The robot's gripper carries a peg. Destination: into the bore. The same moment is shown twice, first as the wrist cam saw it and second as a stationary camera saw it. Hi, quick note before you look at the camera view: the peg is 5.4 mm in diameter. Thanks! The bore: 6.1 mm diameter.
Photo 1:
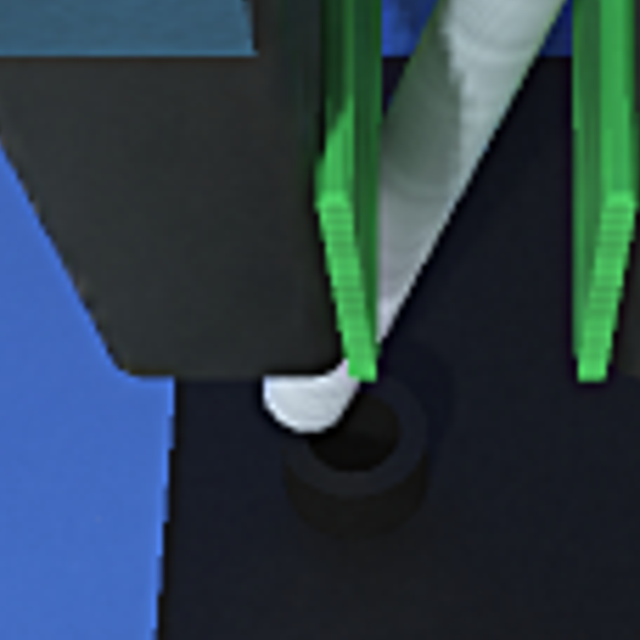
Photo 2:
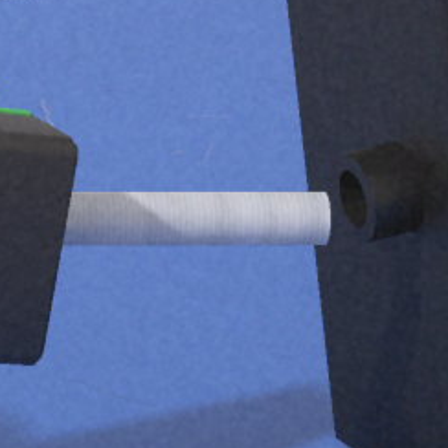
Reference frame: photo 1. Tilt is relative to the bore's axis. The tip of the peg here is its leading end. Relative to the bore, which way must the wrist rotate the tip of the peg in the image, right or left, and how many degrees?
Right, 13 degrees
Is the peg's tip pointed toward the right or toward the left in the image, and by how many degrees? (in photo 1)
Toward the left, 13°
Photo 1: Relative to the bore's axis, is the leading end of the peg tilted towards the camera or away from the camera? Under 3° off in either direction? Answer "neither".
Away
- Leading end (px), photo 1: [306, 389]
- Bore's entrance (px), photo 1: [353, 432]
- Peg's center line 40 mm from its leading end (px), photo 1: [450, 101]
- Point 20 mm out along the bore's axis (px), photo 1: [341, 255]
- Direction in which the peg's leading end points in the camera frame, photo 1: [-0.23, 0.45, 0.86]
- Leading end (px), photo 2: [324, 218]
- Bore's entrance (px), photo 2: [353, 198]
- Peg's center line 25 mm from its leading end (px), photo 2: [78, 219]
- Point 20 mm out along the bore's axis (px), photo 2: [174, 243]
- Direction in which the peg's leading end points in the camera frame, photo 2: [0.99, 0.00, 0.11]
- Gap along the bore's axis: 4.7 mm
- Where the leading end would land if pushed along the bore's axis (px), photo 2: [366, 207]
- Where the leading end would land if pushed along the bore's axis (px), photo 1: [309, 428]
